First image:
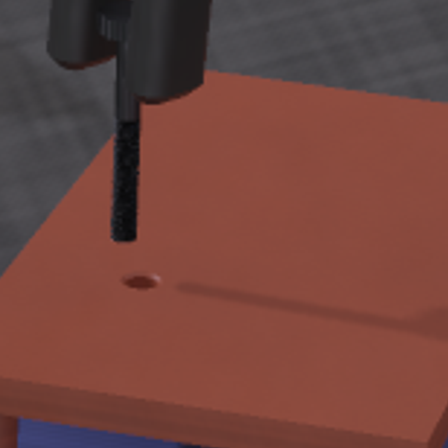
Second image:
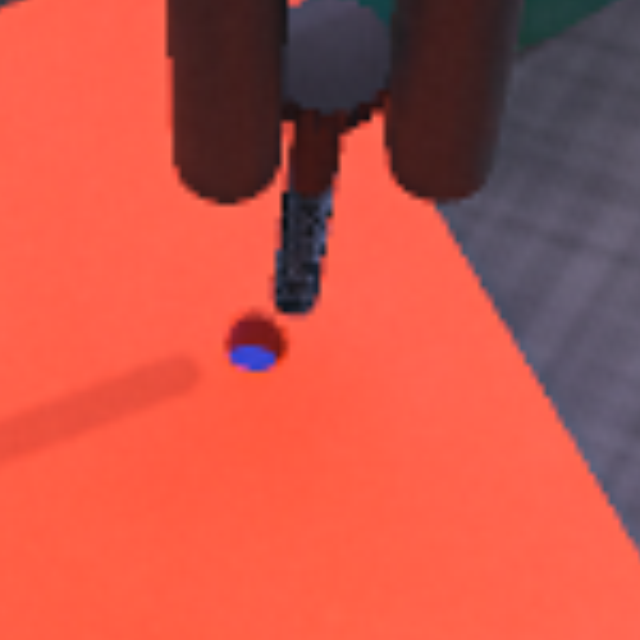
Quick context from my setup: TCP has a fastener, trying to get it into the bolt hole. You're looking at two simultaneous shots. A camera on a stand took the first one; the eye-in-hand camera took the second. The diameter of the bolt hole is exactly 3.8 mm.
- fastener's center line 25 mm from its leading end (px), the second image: (325, 71)

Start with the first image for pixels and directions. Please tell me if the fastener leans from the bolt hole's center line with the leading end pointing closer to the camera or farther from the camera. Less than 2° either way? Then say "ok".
ok
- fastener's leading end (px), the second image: (294, 297)

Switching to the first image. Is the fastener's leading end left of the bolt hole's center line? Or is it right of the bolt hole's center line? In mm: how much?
left, 2.1 mm
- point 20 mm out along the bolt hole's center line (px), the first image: (147, 112)
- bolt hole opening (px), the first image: (141, 280)
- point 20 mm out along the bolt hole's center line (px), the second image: (273, 176)
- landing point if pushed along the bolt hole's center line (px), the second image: (289, 331)
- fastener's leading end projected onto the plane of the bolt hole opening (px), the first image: (122, 276)
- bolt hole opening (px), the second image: (254, 341)

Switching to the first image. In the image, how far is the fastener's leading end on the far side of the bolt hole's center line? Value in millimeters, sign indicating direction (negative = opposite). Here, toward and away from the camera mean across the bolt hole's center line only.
+1.0

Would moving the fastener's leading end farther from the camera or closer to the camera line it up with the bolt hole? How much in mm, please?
closer, 1.0 mm
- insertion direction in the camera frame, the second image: [-0.05, 0.25, 0.97]
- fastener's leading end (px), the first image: (123, 238)
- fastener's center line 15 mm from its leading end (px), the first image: (127, 111)
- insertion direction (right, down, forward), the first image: [-0.05, 0.95, 0.32]
